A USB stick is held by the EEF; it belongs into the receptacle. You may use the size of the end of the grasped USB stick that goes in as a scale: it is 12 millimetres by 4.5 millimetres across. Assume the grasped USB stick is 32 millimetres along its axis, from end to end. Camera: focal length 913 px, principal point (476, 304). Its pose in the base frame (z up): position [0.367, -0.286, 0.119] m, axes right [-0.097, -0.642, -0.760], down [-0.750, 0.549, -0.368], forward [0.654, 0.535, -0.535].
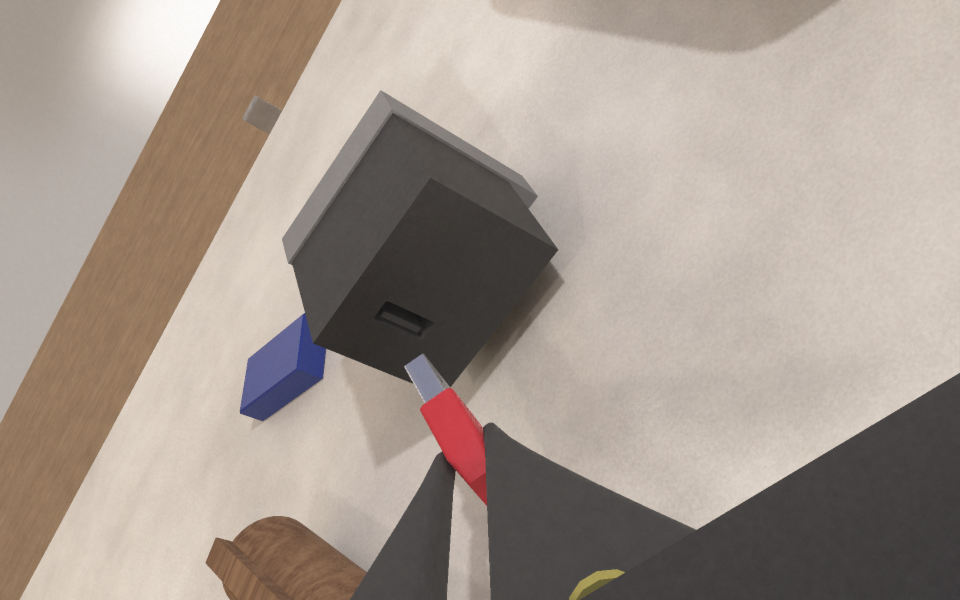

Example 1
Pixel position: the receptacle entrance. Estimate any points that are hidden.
(404, 321)
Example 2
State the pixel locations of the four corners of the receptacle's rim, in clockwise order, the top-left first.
(386, 300), (435, 322), (421, 340), (372, 319)
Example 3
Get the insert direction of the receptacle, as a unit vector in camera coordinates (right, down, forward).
[-0.29, -0.54, 0.79]
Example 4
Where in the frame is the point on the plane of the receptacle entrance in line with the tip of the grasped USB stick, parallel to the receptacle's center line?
(409, 333)
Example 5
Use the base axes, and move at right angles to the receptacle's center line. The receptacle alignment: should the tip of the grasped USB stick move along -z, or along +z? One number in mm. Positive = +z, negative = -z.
2.7
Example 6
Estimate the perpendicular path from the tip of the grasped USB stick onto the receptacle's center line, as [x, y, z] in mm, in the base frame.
[0.6, -2.0, 2.7]
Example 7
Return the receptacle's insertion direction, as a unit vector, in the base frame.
[0.95, 0.31, 0.00]
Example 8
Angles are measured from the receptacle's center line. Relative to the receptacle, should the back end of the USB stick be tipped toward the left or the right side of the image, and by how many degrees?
Toward the left side, 5.4 degrees
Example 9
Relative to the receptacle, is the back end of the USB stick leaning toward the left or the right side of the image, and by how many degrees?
Toward the right side, 5.4 degrees
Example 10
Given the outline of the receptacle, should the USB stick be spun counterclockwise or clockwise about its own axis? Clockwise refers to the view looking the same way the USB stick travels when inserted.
Counterclockwise
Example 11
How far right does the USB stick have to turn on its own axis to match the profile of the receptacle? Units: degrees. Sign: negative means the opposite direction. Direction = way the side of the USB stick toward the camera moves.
-25.3
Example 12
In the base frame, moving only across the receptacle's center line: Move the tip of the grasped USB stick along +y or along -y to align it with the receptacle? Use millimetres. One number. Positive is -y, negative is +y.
2.0
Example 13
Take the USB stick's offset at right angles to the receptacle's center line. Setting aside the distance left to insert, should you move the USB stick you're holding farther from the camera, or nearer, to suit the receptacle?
Nearer
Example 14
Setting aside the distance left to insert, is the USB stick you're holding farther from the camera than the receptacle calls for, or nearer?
Farther
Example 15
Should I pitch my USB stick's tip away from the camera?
Yes.
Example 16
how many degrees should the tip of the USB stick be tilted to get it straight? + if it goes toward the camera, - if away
-3.9°
